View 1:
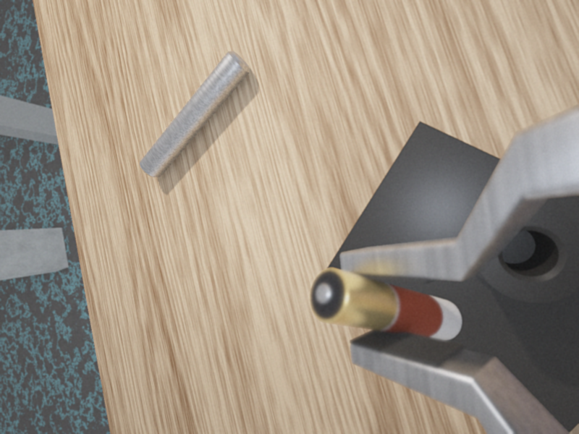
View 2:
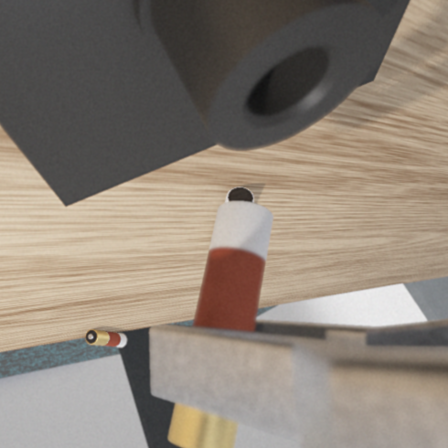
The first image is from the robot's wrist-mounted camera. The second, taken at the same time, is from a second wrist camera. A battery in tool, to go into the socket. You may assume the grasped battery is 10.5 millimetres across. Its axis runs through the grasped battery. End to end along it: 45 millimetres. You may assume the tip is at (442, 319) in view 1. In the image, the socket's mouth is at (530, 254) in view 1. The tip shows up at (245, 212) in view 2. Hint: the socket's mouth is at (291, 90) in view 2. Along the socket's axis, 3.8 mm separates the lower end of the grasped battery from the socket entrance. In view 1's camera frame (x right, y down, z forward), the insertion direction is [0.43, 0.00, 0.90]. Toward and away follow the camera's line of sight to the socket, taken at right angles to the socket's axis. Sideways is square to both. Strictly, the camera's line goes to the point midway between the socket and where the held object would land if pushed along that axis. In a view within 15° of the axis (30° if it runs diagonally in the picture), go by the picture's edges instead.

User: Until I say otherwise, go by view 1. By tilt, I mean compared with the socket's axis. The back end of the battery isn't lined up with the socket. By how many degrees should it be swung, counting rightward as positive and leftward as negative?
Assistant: +28°

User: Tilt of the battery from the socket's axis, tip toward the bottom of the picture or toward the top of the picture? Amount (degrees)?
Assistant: 17° down

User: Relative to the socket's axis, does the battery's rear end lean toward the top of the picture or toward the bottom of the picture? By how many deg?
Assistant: 17° up

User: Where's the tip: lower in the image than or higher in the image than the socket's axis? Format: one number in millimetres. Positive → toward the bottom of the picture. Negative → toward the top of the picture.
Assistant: 19

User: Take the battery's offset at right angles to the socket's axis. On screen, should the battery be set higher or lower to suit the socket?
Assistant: higher

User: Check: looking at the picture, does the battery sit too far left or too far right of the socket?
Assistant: Too far left

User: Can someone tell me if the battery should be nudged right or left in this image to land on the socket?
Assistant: It should be nudged right.
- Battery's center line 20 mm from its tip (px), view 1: (399, 309)
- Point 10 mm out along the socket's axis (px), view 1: (541, 259)
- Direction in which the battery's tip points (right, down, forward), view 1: [0.78, 0.30, 0.55]
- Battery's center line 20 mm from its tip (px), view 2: (226, 309)
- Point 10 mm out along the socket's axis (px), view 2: (328, 143)
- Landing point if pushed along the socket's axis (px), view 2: (237, 196)
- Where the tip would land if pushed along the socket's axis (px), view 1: (442, 315)
